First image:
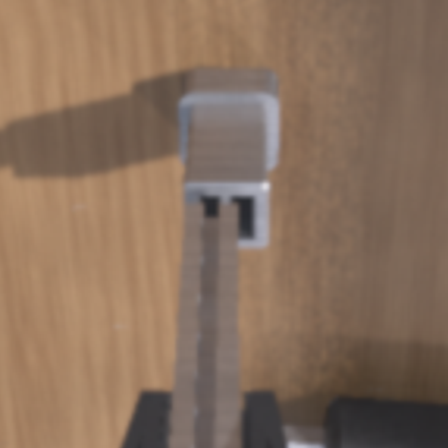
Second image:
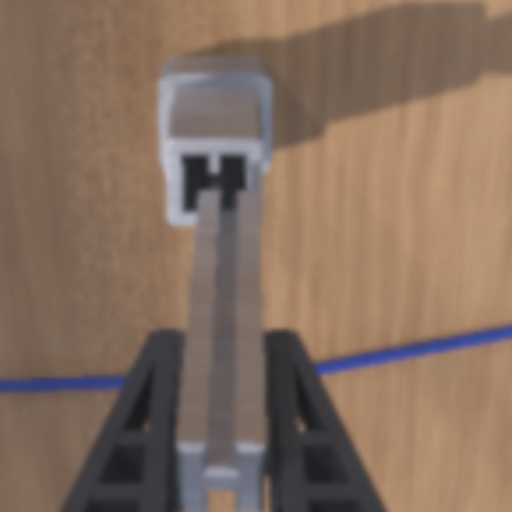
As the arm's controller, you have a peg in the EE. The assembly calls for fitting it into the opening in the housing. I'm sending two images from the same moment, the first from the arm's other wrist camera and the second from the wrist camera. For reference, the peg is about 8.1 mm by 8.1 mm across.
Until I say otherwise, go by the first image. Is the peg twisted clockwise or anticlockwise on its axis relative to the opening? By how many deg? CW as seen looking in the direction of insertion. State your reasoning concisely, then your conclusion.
Across its tip, its midline runs from (188, 220) to (235, 220)
Matched to the opening, that would run from (188, 220) to (235, 220)
So it's rolled about 0°
Answer: 0°
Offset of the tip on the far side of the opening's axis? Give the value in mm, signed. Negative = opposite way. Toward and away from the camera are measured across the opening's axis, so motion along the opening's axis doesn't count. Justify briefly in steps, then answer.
The first image: tip at (212, 220), opening at (225, 217)
The second image: tip at (229, 216), opening at (214, 184)
Let g be the gap along the axis, d the offset away from the first image's camera, and s the offset to the right in the first image
s ≈ -2.1 mm
In the first image it looks 0.5 mm out along the axis: 0.7 g + 0.71 d + 0.01 s = 0.5
In the second image it looks 4.2 mm out along the axis: 0.44 g - 0.9 d - 0.02 s = 4.2
Solving: g = 3.6 mm, d = -2.8 mm
Answer: -2.8
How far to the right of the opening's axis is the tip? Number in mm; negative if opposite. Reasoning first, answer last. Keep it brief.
Tip at (212, 220), opening at (225, 217)
Gap along the axis ≈ 3.6 mm
Pushed straight in, it lands at (213, 203)
Its miss has a component of 13.4 px to the left
Scale that way ≈ 6.4 px/mm
Offset = 13.4 / 6.4 = 2.1 mm
Answer: -2.1
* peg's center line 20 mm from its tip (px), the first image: (208, 337)
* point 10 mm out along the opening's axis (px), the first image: (223, 267)
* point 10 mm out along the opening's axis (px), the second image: (214, 218)
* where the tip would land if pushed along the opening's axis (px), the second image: (229, 203)
